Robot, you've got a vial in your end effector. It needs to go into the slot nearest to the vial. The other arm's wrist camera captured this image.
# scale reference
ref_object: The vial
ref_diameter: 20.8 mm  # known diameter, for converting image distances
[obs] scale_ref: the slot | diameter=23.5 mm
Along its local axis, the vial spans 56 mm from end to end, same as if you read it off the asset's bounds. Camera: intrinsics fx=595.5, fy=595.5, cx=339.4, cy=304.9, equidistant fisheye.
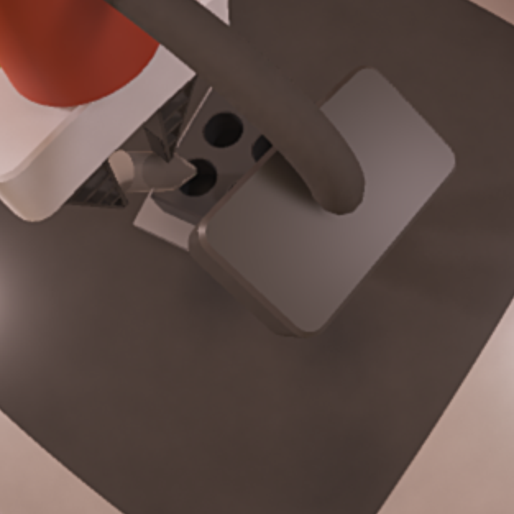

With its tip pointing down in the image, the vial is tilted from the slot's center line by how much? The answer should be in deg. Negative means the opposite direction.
-19

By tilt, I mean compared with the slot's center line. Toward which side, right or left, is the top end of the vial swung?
left

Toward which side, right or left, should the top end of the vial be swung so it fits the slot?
right

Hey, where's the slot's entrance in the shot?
[196, 176]

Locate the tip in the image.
[192, 171]

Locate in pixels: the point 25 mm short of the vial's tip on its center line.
[162, 171]

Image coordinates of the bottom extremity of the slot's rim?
[195, 195]

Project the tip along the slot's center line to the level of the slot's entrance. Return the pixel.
[196, 176]

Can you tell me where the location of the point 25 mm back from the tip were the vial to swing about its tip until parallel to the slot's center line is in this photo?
[181, 153]
